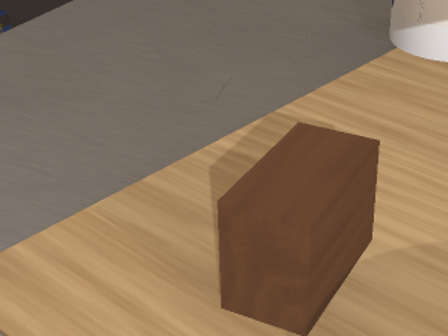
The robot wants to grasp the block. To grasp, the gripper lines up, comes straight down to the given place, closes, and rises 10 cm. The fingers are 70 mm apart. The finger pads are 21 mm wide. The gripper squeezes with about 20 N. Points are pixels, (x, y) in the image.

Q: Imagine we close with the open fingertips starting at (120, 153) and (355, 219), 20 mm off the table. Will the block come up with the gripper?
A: Yes
